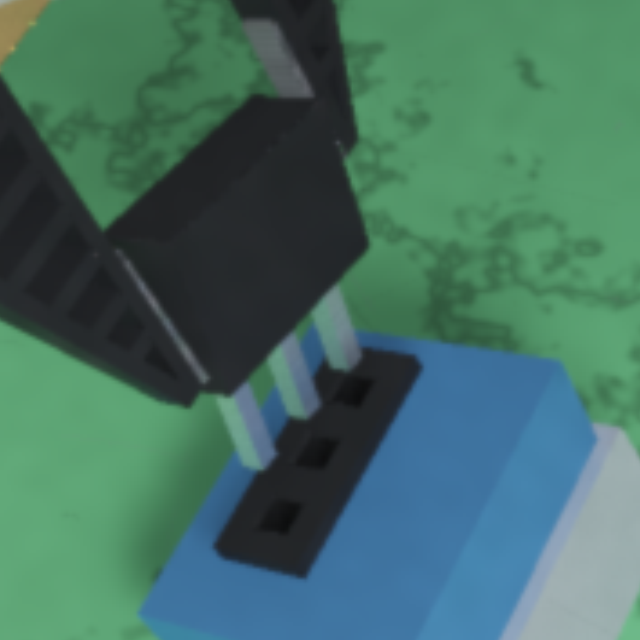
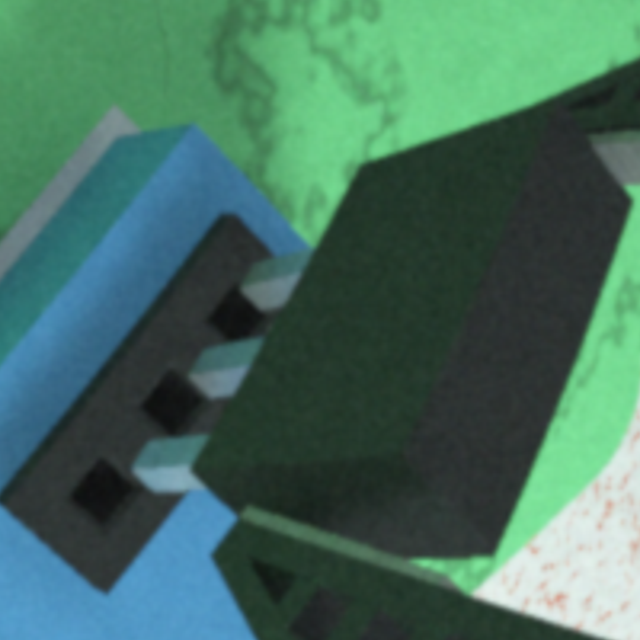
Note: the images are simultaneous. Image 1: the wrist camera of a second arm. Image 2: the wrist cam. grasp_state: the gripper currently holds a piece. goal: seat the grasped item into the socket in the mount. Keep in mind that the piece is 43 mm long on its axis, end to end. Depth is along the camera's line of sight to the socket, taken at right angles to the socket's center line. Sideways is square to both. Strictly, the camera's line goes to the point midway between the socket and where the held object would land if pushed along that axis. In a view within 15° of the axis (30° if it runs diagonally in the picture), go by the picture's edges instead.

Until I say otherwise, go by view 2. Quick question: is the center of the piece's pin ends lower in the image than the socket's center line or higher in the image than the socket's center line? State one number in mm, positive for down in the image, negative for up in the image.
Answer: -3.7

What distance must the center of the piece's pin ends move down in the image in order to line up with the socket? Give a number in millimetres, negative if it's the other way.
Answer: 3.7

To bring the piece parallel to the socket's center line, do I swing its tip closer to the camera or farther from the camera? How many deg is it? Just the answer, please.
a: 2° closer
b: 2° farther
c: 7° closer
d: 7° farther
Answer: d

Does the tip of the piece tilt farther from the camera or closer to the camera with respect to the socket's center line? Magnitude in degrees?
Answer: 7° closer

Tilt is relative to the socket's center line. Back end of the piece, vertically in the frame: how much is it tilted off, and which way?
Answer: 12°, up

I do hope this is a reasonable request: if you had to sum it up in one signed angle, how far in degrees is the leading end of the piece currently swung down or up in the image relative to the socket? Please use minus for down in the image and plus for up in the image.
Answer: -12°

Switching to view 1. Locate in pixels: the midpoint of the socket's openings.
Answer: (315, 449)

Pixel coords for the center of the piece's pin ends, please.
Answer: (304, 409)

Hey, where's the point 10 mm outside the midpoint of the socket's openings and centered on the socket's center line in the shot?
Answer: (288, 409)

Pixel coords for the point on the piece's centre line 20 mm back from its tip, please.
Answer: (264, 302)

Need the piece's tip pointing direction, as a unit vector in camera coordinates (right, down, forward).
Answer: [0.25, 0.77, 0.59]

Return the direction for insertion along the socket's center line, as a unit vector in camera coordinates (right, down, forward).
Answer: [0.36, 0.60, 0.72]

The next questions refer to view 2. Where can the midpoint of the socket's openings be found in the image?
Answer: (174, 403)

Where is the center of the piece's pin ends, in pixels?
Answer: (207, 373)

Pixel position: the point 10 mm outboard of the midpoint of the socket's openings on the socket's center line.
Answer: (221, 413)

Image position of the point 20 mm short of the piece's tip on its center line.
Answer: (340, 350)

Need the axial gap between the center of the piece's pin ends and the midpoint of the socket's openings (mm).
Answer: 5.0

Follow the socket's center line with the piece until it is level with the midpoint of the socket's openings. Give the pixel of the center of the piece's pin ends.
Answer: (184, 369)

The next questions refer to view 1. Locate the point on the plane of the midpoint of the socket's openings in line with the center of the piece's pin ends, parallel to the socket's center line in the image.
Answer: (318, 430)

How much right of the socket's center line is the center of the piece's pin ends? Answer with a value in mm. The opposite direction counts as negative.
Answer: 1.9

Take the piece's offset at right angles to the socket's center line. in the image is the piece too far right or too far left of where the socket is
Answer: too far right
